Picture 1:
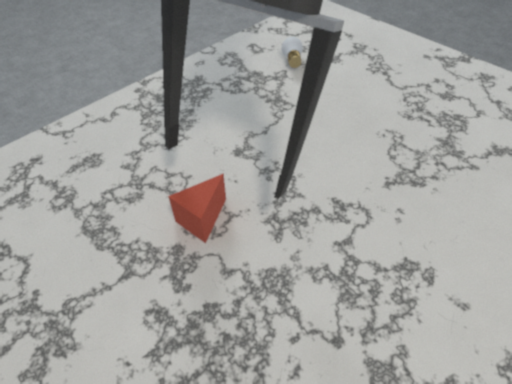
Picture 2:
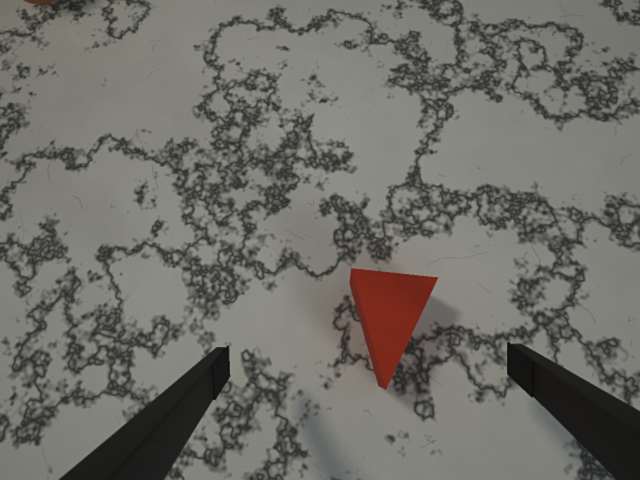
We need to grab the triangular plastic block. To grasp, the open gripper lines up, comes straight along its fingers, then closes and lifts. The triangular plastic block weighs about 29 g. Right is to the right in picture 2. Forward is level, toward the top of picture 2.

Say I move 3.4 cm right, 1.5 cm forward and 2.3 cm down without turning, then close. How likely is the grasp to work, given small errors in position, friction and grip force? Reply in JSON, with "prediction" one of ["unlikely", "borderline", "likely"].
{"prediction": "borderline"}
